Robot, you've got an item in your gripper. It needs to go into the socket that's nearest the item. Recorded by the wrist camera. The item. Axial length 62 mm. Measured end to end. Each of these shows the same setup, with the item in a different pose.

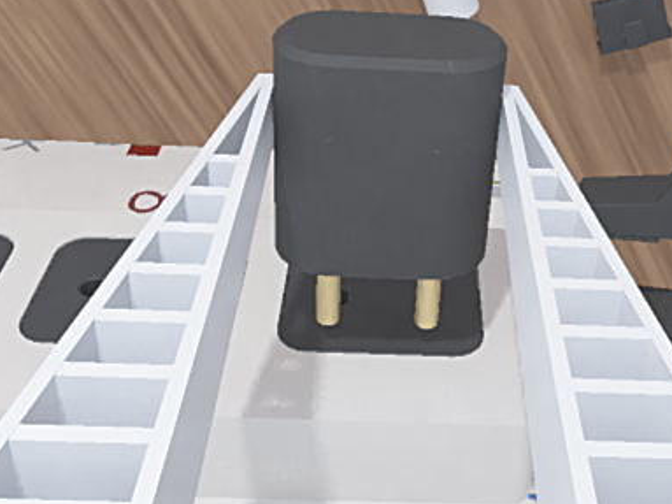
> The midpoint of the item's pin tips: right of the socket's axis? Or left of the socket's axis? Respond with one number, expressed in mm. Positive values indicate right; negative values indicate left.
-0.8
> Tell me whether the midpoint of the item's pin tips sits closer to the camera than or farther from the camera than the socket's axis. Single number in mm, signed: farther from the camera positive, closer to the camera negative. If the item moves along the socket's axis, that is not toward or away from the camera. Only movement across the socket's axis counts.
-13.5
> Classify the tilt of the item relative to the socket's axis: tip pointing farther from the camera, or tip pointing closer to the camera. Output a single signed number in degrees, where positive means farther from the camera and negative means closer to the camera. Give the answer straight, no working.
0
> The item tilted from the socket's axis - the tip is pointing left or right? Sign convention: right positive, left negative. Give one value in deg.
0
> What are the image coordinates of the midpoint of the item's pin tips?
(377, 321)
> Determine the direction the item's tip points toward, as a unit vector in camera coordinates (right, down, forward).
[-0.07, 0.89, 0.45]

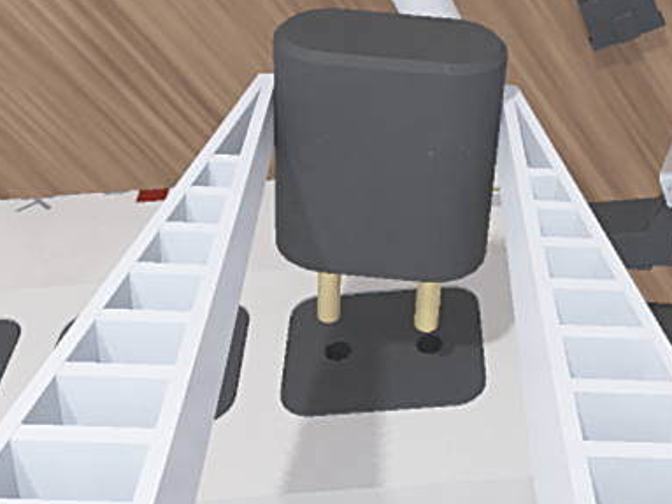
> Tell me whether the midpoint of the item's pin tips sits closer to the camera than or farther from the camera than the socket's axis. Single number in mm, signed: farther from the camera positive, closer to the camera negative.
-7.4
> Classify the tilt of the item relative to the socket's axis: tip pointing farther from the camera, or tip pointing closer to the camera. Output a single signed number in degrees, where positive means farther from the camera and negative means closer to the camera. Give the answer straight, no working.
-3
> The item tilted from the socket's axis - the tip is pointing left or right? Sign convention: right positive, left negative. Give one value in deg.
-8
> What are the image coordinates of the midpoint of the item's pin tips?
(377, 321)
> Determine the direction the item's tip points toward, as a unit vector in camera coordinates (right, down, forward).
[-0.07, 0.89, 0.45]

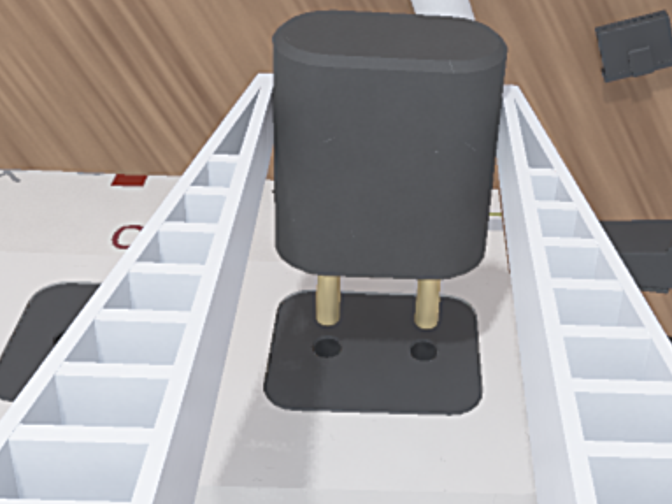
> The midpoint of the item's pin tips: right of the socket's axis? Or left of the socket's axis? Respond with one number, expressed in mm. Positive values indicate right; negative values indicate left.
0.0
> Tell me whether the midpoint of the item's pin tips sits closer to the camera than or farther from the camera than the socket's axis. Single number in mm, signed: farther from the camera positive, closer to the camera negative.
0.0
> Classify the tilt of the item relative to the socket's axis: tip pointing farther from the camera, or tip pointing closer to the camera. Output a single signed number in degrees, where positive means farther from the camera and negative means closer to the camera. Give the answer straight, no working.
0
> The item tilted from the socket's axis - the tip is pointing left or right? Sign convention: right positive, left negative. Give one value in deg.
0
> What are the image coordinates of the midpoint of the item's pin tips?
(377, 321)
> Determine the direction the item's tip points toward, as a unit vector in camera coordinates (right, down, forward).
[-0.07, 0.89, 0.45]

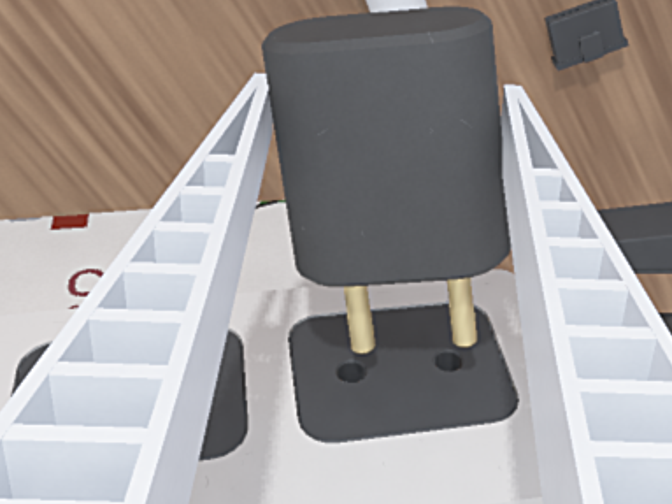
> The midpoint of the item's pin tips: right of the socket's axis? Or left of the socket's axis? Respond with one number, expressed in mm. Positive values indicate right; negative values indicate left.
+2.4
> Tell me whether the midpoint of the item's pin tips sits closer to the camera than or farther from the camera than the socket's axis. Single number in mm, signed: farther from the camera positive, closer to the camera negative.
-3.4
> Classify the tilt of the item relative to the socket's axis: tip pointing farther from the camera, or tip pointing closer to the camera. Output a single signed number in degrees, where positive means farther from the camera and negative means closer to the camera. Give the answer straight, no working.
-11
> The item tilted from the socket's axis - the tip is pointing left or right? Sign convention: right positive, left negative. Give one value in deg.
+10
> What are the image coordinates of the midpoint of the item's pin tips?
(414, 345)
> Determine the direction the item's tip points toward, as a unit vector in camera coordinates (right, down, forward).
[0.10, 0.96, 0.28]
